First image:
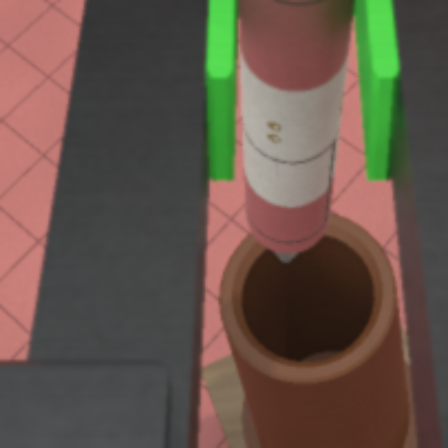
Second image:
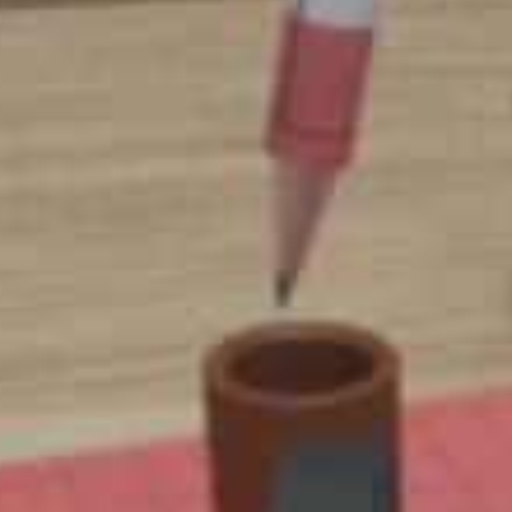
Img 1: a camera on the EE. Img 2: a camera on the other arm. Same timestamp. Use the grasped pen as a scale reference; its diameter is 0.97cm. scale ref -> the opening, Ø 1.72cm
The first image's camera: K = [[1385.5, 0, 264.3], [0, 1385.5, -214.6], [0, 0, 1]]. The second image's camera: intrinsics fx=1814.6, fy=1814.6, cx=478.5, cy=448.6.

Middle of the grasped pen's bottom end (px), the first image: (285, 259)
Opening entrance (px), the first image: (306, 291)
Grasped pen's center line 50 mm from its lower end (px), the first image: (292, 99)
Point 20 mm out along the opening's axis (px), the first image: (291, 215)
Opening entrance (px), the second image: (300, 358)
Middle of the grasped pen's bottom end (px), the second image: (281, 306)
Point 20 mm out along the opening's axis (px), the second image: (293, 193)
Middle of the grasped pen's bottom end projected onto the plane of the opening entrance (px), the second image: (283, 363)
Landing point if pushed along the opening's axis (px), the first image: (291, 284)
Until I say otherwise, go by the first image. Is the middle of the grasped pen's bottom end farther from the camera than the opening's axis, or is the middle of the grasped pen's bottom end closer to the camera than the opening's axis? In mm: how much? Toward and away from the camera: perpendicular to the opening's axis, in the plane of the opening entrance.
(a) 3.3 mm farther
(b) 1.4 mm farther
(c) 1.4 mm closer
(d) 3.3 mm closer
b
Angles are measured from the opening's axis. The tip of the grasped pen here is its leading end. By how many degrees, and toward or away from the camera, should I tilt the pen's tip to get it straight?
11 degrees, toward the camera.
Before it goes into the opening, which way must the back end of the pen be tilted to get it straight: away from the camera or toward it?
The back end must be tilted 11° away from the camera.
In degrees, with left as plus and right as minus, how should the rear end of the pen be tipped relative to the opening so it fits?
+5°
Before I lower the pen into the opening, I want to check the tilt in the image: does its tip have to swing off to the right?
Yes
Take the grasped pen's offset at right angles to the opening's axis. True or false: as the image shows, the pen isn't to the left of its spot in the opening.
False
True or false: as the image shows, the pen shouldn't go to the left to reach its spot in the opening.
True
